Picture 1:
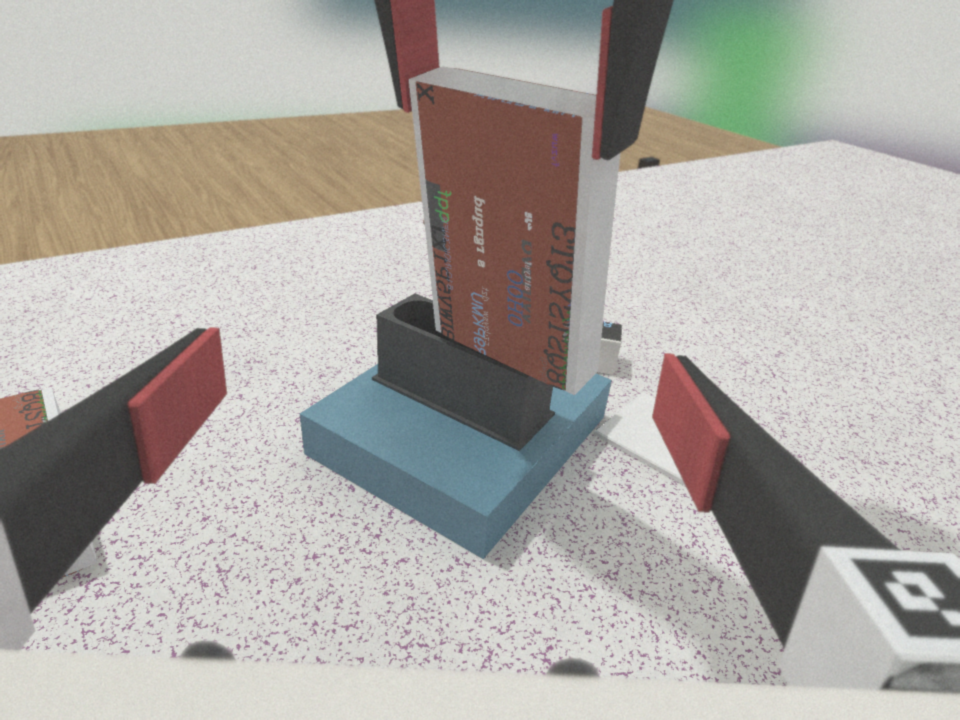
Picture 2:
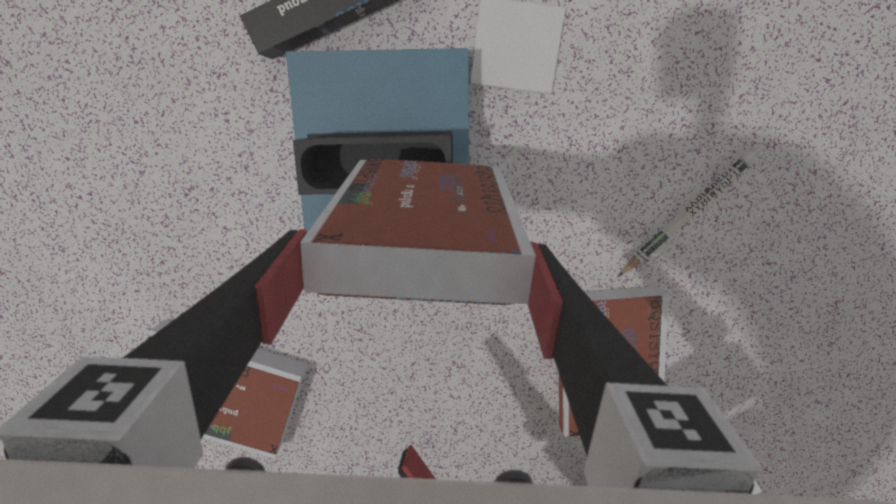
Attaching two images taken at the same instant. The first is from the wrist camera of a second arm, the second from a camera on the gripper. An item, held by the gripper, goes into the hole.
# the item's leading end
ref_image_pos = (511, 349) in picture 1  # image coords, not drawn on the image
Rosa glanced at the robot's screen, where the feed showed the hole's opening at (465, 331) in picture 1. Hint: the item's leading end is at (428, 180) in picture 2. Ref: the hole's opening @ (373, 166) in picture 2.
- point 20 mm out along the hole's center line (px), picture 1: (467, 288)
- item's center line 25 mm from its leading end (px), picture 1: (511, 295)
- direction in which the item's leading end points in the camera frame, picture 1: [0.04, 0.76, 0.64]
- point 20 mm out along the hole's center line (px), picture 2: (367, 170)
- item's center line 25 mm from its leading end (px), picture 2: (426, 196)
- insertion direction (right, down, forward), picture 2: [-0.01, -0.26, 0.96]
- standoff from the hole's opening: 5.4 mm
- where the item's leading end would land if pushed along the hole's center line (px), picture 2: (428, 179)
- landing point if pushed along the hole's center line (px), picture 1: (510, 360)

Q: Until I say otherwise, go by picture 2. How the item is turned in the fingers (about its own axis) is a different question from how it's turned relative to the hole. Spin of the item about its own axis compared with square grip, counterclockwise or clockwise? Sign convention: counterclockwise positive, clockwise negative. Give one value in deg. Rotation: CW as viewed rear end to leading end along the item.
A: 0

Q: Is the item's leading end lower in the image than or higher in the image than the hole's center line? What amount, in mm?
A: lower, 6.4 mm

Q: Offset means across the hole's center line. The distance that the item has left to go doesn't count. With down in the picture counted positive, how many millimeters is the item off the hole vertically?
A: 6.4 mm

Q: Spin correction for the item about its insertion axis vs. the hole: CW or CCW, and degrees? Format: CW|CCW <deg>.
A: CCW 5

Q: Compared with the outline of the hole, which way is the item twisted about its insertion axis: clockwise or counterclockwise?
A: It's twisted clockwise.

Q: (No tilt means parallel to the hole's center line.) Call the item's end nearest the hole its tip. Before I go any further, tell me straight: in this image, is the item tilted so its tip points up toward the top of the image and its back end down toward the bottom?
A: Yes

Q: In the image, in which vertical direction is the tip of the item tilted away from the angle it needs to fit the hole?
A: Up

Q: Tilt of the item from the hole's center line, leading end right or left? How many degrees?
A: right, 1°

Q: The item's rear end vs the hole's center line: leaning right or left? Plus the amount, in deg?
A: left, 1°

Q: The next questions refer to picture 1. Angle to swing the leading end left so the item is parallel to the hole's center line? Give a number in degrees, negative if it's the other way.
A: +6

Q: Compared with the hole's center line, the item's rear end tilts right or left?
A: left
